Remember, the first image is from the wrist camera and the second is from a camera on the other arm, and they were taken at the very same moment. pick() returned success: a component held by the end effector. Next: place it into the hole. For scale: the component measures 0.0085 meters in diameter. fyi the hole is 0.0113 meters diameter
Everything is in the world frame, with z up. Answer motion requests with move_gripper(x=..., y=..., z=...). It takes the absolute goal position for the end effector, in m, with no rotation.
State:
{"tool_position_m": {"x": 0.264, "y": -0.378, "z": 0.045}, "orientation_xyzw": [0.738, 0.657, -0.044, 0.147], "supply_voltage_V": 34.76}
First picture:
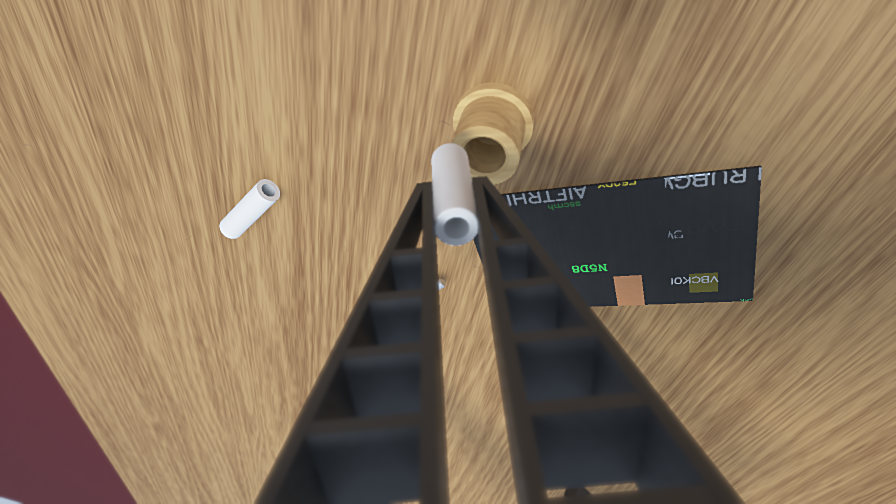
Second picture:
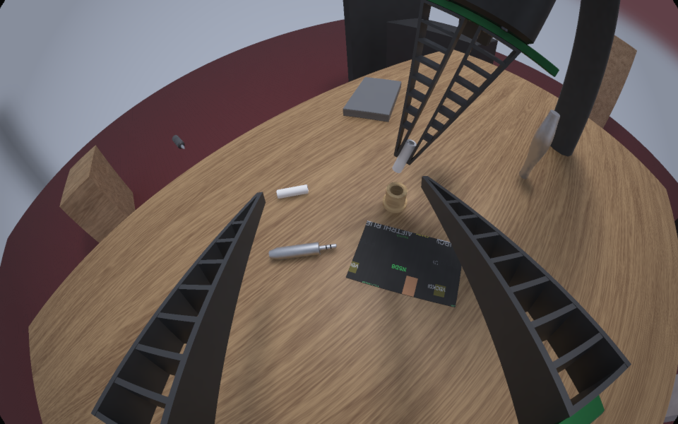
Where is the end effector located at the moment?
{"x": 0.264, "y": -0.378, "z": 0.045}
